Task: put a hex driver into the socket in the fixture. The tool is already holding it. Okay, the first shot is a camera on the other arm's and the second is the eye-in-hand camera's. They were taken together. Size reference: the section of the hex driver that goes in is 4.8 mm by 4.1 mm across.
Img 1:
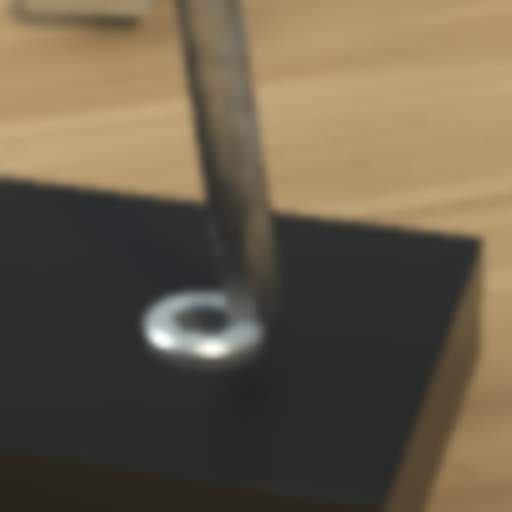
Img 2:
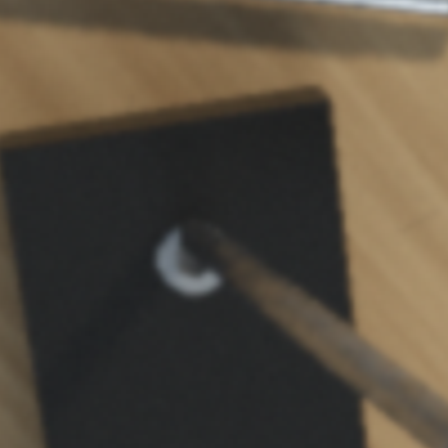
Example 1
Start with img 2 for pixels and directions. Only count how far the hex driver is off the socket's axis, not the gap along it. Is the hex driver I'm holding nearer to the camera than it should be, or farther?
It's nearer than it should be.
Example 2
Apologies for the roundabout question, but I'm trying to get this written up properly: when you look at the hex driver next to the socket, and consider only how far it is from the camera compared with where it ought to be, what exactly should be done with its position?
Move it farther from the camera
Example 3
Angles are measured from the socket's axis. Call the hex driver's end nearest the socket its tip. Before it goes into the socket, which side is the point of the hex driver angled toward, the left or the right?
It's angled toward the left.
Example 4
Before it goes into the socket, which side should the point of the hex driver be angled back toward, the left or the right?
It should be angled back toward the right.
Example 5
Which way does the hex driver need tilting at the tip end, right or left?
Right
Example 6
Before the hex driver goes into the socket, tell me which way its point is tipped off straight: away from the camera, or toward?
Toward
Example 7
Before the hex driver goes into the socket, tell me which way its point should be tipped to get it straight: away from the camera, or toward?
Away
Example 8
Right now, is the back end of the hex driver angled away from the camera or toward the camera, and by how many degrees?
Away from the camera, 6.5 degrees
